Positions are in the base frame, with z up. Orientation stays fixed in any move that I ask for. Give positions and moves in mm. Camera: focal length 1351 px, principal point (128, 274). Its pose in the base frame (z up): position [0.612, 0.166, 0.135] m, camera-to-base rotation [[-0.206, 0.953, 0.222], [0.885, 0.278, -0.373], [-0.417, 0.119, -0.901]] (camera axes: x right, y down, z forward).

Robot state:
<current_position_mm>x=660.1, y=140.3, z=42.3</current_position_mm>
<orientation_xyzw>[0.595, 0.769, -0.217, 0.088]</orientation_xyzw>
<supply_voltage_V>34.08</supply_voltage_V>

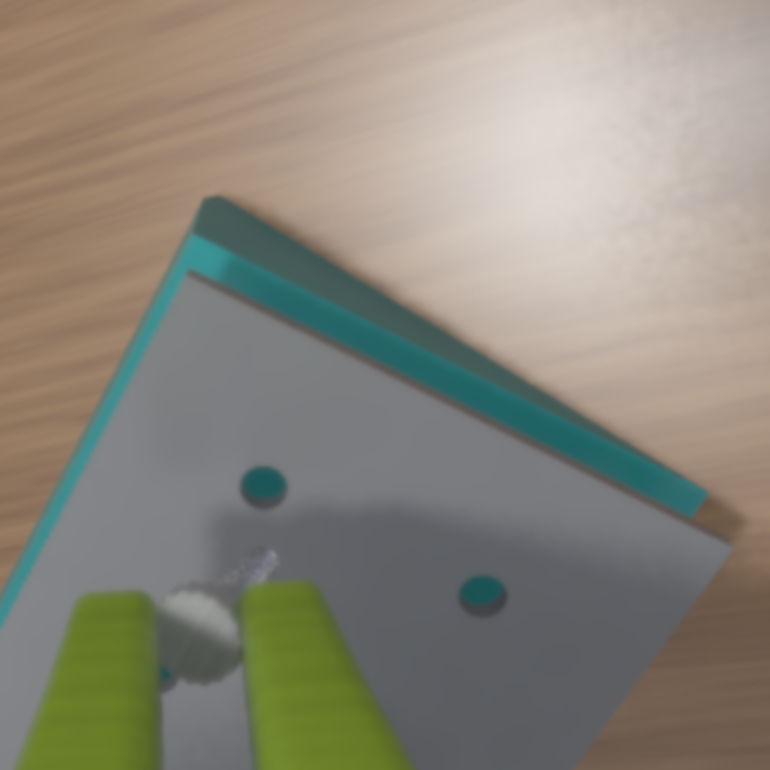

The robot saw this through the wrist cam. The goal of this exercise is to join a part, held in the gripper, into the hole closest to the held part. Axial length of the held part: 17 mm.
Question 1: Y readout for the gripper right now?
140.3 mm
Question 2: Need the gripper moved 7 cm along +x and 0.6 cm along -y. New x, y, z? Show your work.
Now at x=660.1, y=140.3, z=42.3
Move by x=70.0, y=-6.0, z=0.0
x: 660.1 + 70.0 = 730.1
y: 140.3 - 6.0 = 134.3
z: 42.3 + 0.0 = 42.3
=> x=730.1, y=134.3, z=42.3
